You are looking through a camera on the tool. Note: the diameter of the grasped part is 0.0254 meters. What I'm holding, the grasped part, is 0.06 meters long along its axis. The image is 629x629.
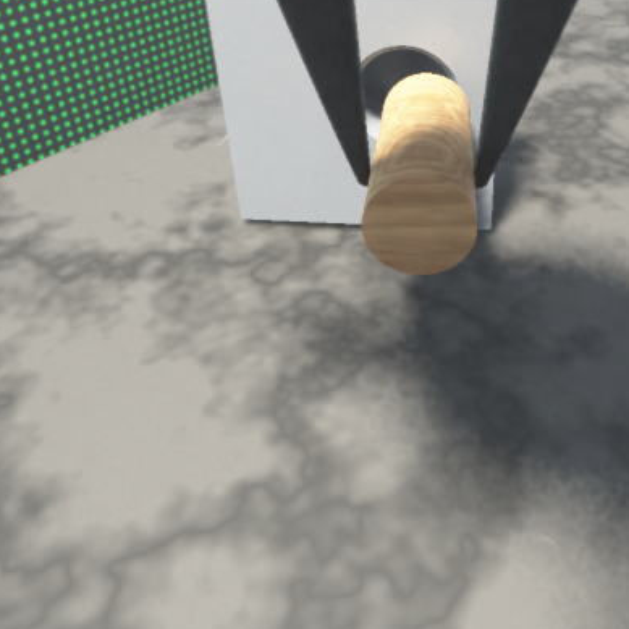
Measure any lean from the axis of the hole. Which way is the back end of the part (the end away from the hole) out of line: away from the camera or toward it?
Toward it
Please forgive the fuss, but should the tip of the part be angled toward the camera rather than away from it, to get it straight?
Yes
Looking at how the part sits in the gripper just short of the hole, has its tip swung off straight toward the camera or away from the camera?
Its tip has swung 2° away from the camera.
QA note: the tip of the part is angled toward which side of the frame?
Left
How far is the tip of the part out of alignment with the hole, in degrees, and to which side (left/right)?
2 degrees, left
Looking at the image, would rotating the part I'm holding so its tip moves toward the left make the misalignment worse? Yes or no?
Yes
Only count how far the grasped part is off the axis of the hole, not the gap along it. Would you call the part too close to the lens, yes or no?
No
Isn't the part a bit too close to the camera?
No
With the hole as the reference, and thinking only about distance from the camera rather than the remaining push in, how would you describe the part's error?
Further from the camera than the target
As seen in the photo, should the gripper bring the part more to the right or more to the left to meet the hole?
It should bring it more to the left.
